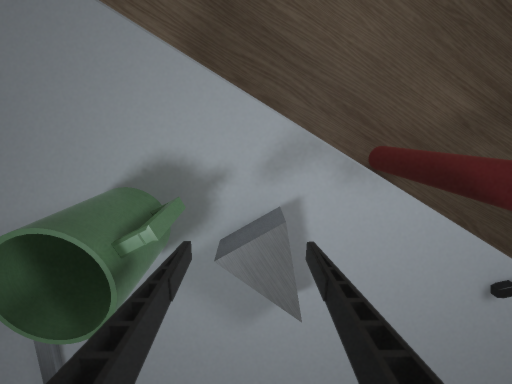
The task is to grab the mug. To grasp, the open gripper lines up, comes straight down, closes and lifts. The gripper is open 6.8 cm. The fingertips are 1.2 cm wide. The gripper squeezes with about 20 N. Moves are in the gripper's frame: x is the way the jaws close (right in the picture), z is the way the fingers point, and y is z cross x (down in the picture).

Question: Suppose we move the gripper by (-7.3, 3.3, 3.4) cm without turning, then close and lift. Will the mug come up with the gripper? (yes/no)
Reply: yes

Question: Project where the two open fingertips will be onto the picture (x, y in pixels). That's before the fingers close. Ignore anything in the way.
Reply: (107, 266) and (198, 267)

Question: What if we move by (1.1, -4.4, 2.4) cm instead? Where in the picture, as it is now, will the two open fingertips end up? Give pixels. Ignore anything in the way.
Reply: (214, 170) and (319, 172)

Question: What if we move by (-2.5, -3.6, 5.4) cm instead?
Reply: (174, 173) and (262, 174)
